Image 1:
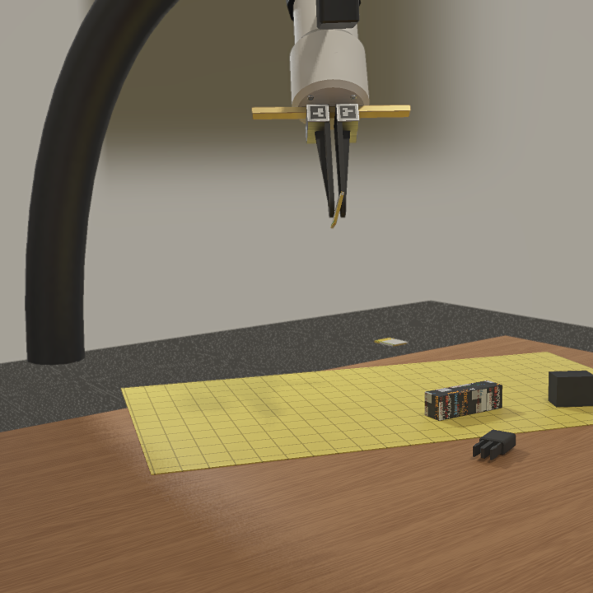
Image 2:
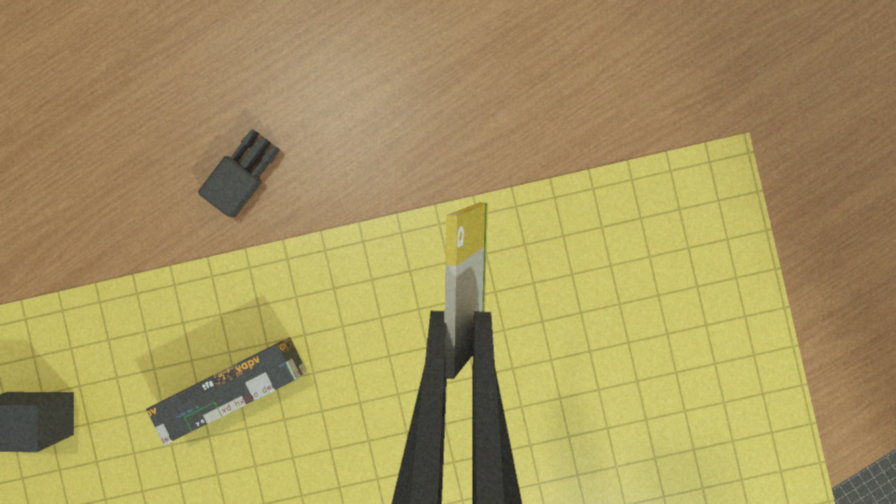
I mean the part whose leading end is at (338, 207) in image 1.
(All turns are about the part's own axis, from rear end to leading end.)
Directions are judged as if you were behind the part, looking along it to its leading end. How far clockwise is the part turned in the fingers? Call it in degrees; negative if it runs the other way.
-16
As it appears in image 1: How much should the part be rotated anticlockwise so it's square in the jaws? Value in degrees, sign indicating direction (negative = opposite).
16
